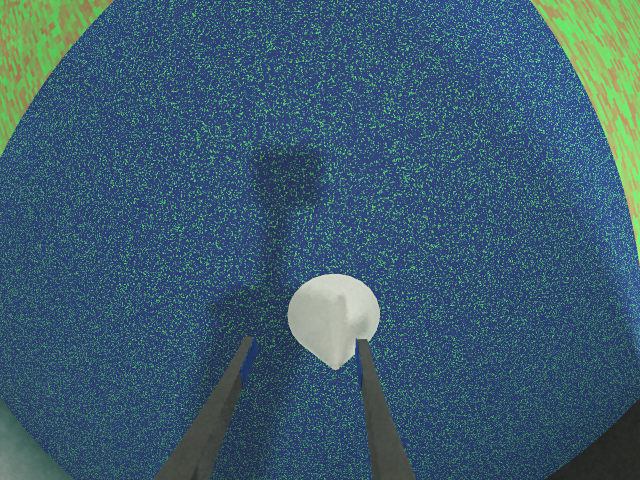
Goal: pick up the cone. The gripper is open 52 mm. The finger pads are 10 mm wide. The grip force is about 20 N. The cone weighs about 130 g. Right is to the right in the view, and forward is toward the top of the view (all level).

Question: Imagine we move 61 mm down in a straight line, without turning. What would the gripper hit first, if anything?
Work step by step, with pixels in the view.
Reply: Path of the gripper's tip: [305, 345] to [311, 300]
Height above the table: 107 mm to 45 mm
Nothing is in the way.
Answer: Nothing
